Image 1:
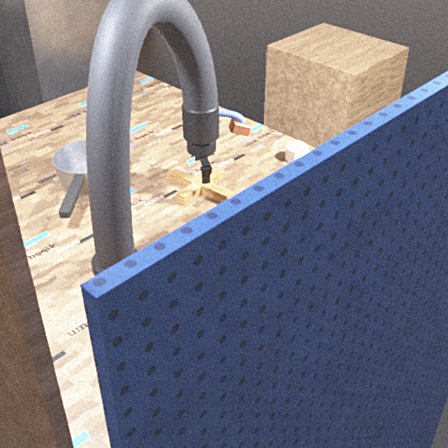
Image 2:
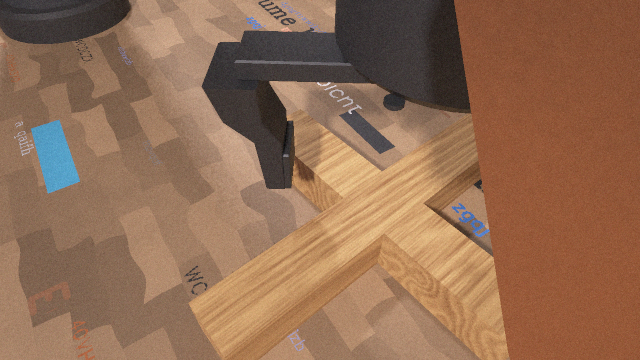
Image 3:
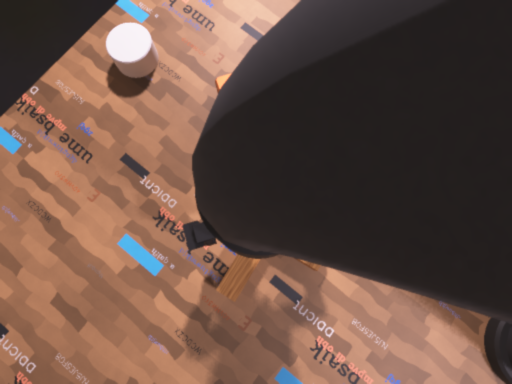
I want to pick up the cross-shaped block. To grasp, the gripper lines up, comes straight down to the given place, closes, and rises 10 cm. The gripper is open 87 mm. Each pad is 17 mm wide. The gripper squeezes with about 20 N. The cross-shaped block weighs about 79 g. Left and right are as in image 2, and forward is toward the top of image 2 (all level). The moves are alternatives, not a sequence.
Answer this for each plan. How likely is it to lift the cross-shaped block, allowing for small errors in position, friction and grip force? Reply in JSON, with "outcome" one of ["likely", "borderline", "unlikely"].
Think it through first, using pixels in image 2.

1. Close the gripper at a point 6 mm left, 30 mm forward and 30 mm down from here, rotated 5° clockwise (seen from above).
Open fingertips: (286, 162) and (476, 178)
Their height above the table: 13 mm
Way in: a finger hits the cross-shaped block at (483, 153).
Answer: {"outcome": "unlikely"}

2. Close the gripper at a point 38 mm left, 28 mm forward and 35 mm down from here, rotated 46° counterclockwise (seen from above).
Open fingertips: (235, 234) and (372, 136)
Their height above the table: 8 mm
Way in: clear.
The fingers overlap it by 14 mm from their tips.
Width at the pads: 22 mm
Once gripped, the pads press on it head-on.
Weight: about 79 g
Center of mass: (379, 216), 37 mm horizontally from the middle of where it's gripped
The pads can hold that.
Answer: {"outcome": "likely"}

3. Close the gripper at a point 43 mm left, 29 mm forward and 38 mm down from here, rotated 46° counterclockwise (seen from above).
Open fingertips: (224, 236) and (362, 139)
Their height above the table: 5 mm
Way in: clear.
The fingers overlap it by 17 mm from their tips.
Width at the pads: 23 mm
Once gripped, the pads press on it head-on.
Weight: about 79 g
Center of mass: (379, 216), 41 mm horizontally from the middle of where it's gripped
The pads can hold that.
Answer: {"outcome": "likely"}
